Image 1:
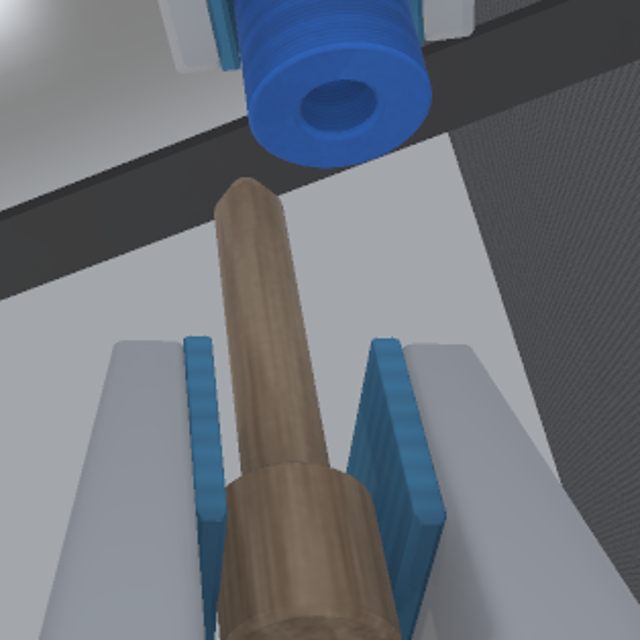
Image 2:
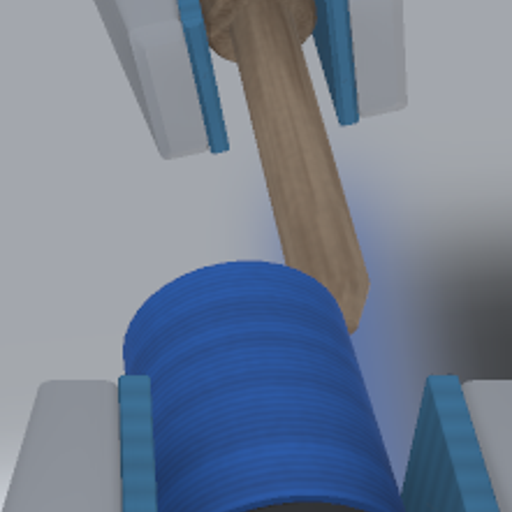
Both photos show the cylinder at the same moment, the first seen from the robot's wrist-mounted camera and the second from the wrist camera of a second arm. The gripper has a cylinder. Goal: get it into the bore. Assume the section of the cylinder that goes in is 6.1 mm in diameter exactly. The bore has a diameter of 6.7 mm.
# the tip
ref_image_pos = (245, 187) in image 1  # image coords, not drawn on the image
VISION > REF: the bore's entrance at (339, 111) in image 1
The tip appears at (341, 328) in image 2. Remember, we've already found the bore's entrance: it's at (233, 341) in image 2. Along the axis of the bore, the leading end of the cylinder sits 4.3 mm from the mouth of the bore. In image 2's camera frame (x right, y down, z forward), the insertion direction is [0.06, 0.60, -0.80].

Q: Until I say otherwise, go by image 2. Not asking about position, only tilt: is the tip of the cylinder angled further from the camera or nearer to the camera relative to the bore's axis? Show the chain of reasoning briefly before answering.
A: Tip at (341, 328)
30 mm back along its center line: (270, 60)
If it were straight, that would be at (273, 110)
The difference has a component of 53.1 px nearer to the camera
At about 8.77 px/mm, that's 53.1 / 8.77 = 6.1 mm
Its rear end leans asin(6.1 / 30) = 12° that way, so its tip points further from the camera
Answer: Further
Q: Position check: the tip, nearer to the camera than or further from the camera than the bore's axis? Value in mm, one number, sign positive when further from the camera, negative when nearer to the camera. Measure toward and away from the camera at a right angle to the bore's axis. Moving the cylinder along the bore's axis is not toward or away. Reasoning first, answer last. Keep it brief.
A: Image 2: tip at (341, 328), bore at (233, 341)
Image 1: tip at (245, 187), bore at (339, 111)
Let g be the gap along the axis, d the offset away from image 2's camera, and s the offset to the right in image 2
s ≈ 8.1 mm
In image 2 it looks -0.7 mm out along the axis: 0.71 g - 0.7 d + 0.04 s = -0.7
In image 1 it looks 5.1 mm out along the axis: 0.74 g + 0.64 d - 0.22 s = 5.1
Solving: g = 4.3 mm, d = 5.8 mm
Answer: +5.8
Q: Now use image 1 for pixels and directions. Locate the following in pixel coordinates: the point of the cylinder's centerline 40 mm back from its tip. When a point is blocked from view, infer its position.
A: (301, 580)
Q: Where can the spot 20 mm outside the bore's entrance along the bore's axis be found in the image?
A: (376, 296)
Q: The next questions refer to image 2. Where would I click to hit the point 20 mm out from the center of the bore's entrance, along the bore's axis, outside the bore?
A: (197, 176)
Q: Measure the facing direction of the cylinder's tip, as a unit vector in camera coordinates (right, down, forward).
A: [0.09, 0.75, -0.66]
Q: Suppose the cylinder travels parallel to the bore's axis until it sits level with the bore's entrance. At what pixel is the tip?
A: (354, 368)
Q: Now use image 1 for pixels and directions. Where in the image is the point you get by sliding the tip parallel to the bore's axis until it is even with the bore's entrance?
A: (240, 152)
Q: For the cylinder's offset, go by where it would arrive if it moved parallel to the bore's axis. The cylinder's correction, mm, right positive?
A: 9.3 mm
